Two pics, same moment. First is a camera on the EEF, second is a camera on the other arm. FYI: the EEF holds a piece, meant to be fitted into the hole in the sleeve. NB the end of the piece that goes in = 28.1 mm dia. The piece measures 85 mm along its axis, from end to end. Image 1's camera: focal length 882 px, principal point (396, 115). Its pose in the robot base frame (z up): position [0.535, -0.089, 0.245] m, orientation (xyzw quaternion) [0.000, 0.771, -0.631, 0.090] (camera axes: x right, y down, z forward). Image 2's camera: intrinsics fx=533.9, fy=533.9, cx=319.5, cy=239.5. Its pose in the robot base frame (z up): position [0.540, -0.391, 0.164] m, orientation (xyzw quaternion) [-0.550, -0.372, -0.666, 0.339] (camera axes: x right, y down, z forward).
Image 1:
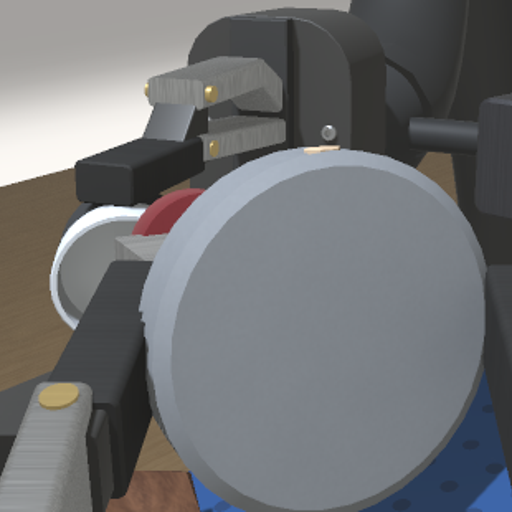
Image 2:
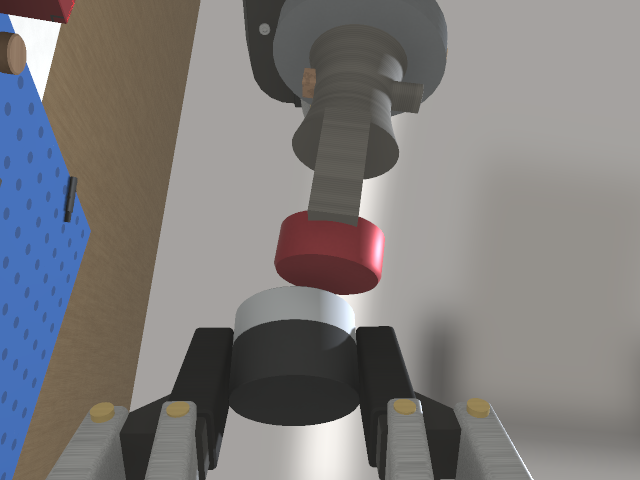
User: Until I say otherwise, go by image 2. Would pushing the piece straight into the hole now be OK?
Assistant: Not yet. Swing the piece's back end 9° left and 13° away from the camera, pivoting on its tip. Move the piece 8 mm left and 15 mm away from the camera. Then slide it straight in.
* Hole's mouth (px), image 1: (124, 281)
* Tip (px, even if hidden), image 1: (189, 248)
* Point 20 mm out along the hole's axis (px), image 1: (121, 316)
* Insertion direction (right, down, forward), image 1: [-0.26, -0.19, 0.95]
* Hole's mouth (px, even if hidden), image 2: (295, 318)
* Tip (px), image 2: (326, 276)
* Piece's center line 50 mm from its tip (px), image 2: (349, 121)
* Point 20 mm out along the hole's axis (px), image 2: (295, 260)
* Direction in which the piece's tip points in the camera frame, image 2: [-0.14, 0.89, -0.43]
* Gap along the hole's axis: 4 mm
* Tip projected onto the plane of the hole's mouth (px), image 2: (327, 288)
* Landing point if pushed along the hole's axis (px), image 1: (188, 242)
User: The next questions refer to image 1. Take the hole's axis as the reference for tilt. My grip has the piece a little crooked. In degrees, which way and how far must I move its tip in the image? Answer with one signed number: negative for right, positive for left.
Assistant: -13°
